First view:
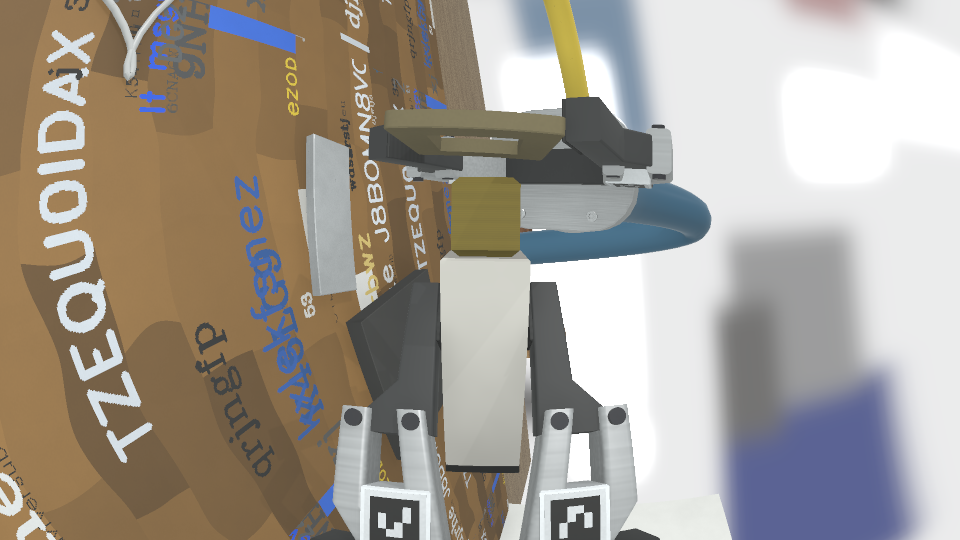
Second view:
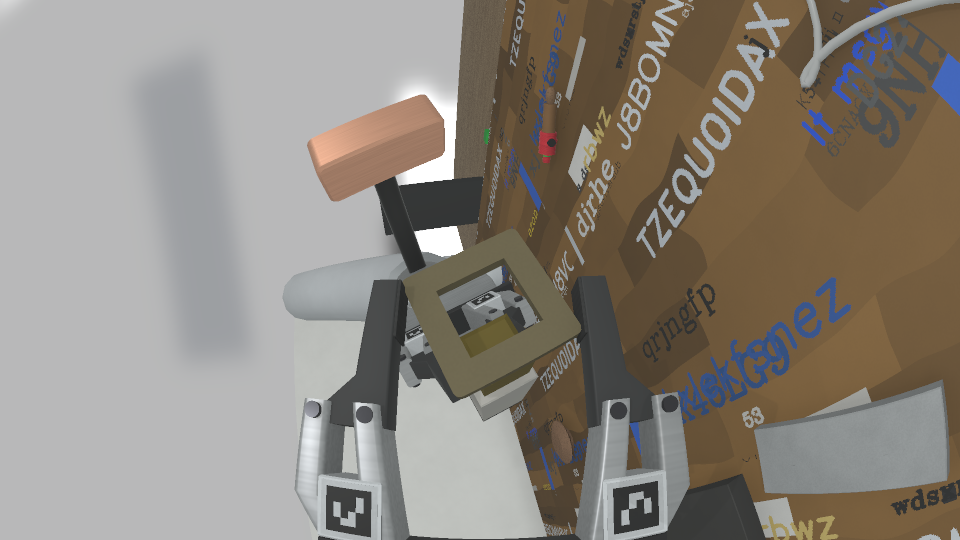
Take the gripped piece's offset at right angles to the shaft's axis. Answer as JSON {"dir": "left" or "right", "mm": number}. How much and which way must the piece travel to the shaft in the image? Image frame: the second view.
{"dir": "right", "mm": 3}

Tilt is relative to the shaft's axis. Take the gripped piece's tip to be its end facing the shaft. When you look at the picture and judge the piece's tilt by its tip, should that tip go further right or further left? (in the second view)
The tip should go further left.

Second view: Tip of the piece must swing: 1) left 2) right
1

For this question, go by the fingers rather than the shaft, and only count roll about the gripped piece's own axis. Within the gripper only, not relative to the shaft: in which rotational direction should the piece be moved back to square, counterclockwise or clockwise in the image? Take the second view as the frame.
Clockwise

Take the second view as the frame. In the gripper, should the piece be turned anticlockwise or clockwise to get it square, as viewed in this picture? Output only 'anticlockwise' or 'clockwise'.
clockwise

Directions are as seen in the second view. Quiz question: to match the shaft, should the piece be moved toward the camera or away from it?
Toward it
